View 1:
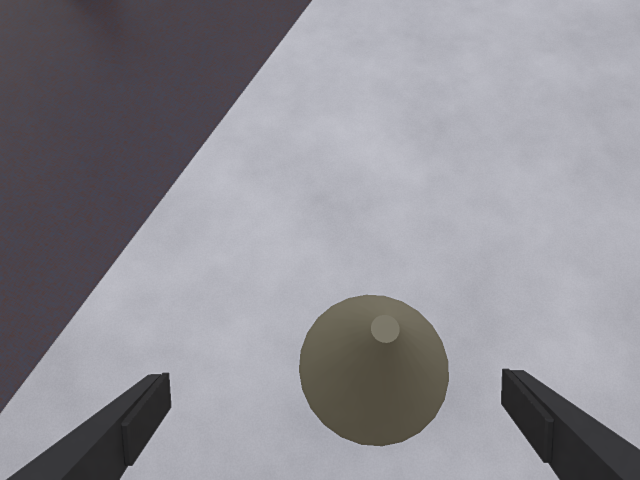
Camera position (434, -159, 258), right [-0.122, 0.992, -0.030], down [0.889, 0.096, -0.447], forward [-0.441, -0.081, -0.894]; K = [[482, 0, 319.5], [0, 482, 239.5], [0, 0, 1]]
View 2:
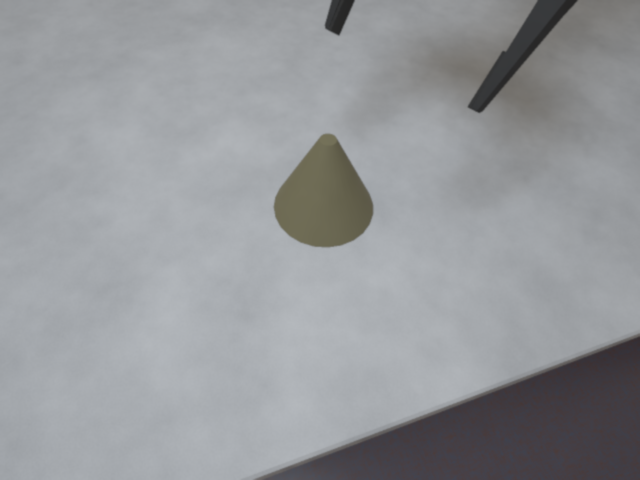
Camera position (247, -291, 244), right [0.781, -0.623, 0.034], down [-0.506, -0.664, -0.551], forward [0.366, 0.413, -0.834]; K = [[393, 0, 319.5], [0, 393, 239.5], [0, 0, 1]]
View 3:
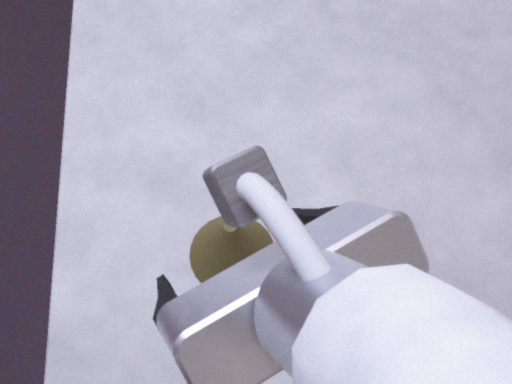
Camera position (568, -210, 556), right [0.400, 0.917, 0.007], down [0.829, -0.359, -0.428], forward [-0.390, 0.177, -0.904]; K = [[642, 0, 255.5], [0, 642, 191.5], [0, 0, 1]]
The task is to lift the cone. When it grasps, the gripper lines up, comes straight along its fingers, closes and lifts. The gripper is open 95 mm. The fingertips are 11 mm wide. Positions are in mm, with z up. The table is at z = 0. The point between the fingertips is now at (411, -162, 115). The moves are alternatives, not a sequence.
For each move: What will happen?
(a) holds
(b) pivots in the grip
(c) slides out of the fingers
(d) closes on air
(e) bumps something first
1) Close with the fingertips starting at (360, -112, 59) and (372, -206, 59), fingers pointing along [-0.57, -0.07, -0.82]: c
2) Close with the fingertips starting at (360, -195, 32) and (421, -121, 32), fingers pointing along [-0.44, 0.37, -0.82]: c
